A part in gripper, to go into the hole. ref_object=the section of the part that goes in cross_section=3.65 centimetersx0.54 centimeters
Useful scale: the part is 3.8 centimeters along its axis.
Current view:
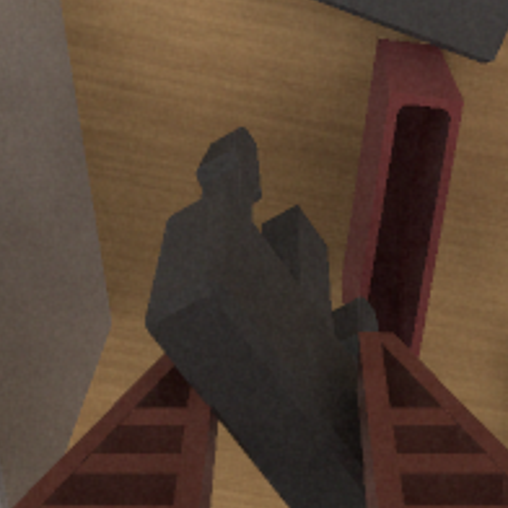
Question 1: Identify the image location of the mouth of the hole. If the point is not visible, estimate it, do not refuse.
x=403, y=242

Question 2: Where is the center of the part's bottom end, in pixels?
x=294, y=232

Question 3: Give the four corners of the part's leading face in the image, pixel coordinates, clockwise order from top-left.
x=207, y=145, x=243, y=124, x=376, y=314, x=342, y=332

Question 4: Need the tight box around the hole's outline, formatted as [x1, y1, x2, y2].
[357, 102, 452, 371]

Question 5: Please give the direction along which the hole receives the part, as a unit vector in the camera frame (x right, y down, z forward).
[0.02, -0.24, 0.97]

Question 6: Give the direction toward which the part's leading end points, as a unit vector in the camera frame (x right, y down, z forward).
[0.00, -0.33, 0.94]

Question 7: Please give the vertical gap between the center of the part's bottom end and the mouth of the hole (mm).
2

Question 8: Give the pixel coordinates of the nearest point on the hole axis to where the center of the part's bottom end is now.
x=404, y=248

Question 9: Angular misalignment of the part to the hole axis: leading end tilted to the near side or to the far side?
near side

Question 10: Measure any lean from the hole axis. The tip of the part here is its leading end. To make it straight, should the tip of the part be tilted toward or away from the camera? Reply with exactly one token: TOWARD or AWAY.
AWAY

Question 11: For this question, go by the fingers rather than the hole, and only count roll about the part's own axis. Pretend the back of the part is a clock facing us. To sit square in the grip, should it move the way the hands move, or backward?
It should move the way the hands move, 32°.

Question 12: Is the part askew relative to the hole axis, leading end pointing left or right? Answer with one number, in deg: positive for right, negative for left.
-1

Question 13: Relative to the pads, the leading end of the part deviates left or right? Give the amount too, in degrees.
0°

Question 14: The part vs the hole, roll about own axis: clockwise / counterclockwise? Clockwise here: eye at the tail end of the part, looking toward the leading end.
counterclockwise

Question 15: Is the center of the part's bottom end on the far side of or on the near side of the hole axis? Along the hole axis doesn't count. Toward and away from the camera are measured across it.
near side

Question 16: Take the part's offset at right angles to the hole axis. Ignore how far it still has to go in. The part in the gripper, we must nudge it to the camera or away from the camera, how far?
Away from the camera, 3 mm.
